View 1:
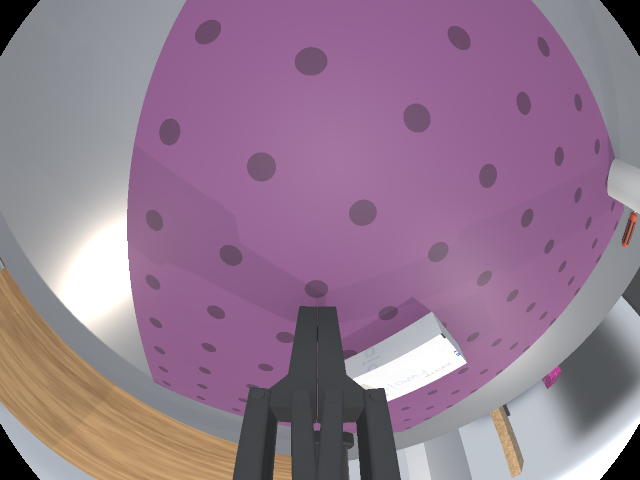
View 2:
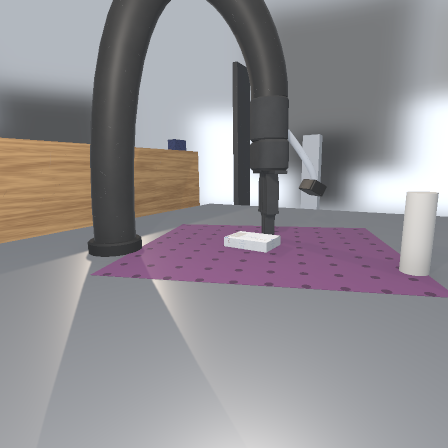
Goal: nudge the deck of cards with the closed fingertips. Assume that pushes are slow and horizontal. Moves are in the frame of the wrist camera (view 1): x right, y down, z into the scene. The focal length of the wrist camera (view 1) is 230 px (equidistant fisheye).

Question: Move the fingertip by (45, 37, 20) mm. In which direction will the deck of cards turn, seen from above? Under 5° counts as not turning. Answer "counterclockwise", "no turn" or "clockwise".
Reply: no turn
